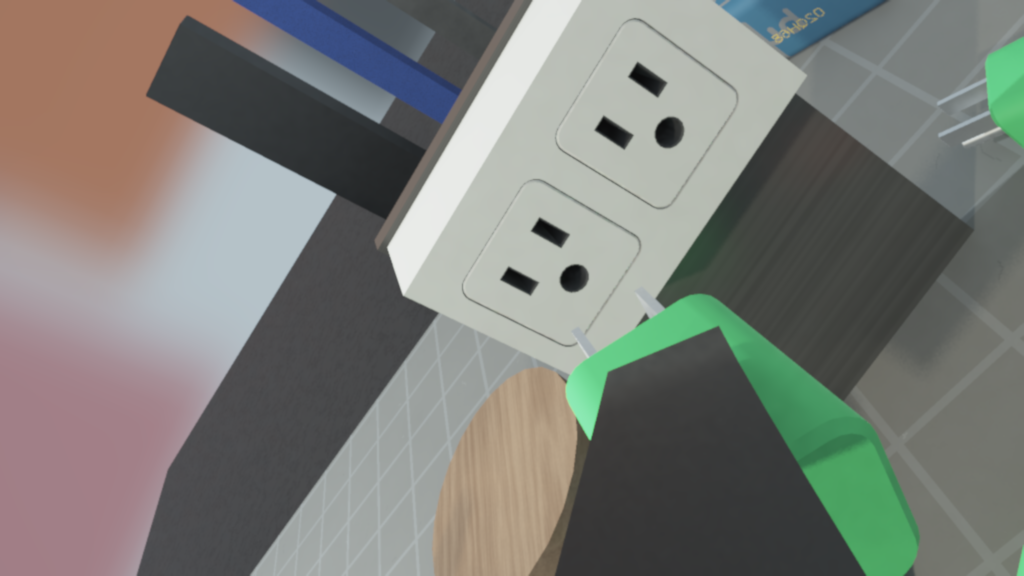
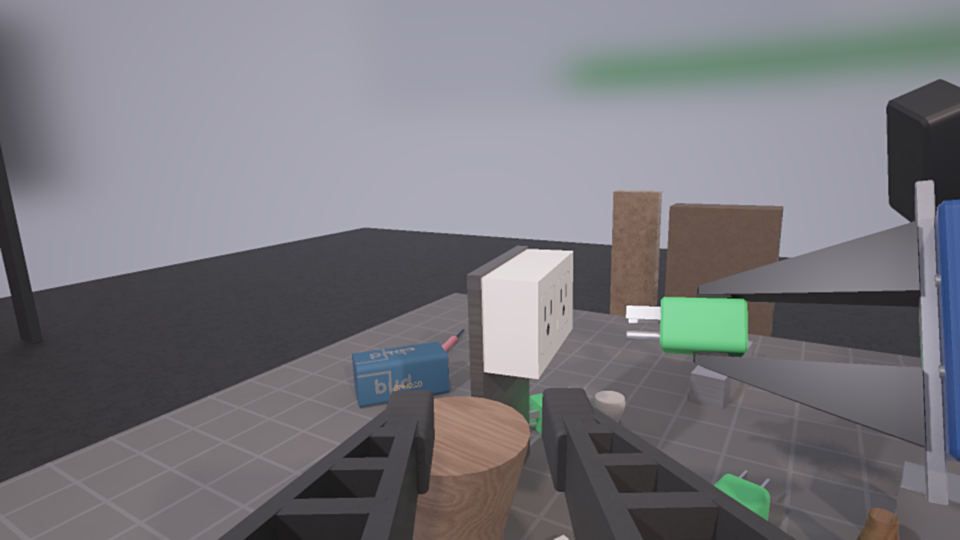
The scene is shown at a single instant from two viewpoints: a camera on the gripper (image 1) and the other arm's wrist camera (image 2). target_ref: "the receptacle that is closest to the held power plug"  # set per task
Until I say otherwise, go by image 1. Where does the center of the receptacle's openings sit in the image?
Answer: (553, 267)
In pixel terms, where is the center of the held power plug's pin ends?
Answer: (626, 343)
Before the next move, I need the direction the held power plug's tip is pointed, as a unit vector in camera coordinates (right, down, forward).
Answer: [-0.21, -0.35, 0.91]
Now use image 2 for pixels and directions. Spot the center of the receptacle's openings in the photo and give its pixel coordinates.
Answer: (548, 319)
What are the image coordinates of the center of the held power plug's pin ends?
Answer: (627, 324)
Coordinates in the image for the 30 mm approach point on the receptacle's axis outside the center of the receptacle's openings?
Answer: (603, 324)
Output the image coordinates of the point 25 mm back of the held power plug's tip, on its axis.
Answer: (677, 326)
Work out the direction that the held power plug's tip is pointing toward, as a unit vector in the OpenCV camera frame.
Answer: [-0.93, -0.01, 0.36]
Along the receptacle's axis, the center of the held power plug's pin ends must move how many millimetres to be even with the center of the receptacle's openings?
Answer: 42.3 mm
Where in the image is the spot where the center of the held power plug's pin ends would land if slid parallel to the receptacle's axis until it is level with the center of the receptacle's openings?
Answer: (548, 317)
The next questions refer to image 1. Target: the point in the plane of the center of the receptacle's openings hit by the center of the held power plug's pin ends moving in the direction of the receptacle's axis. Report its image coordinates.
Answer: (554, 259)
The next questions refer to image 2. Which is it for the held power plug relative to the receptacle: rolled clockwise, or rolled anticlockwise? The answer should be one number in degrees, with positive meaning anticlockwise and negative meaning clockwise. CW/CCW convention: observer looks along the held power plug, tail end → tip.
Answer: -27
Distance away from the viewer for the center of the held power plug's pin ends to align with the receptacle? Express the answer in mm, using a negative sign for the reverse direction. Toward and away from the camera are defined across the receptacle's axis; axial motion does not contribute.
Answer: -1.4
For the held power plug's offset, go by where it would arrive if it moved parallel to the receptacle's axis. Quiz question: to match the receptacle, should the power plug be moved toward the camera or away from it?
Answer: Toward it
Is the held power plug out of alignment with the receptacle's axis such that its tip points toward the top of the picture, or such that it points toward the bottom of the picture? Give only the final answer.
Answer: Down
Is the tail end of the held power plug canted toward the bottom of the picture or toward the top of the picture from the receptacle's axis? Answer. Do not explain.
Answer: Up
